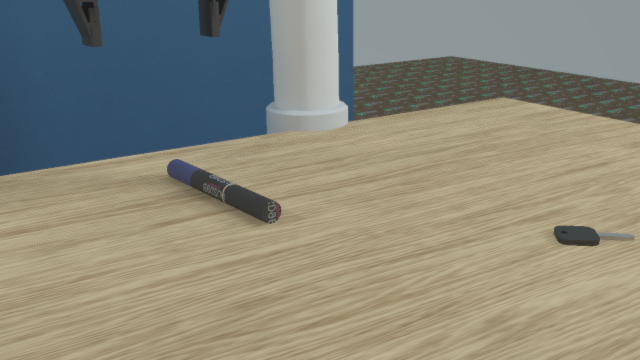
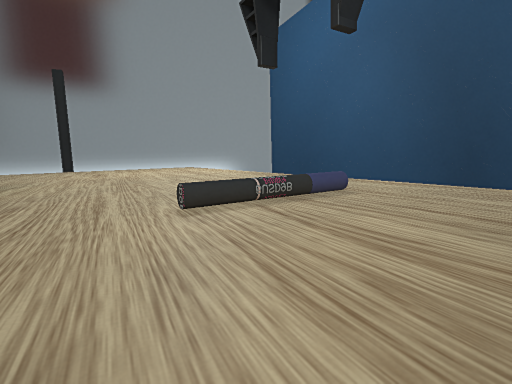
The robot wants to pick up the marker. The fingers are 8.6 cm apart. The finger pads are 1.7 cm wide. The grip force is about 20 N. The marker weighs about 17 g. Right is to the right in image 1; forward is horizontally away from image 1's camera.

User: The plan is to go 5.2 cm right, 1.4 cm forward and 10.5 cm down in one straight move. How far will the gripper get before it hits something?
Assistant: All the way
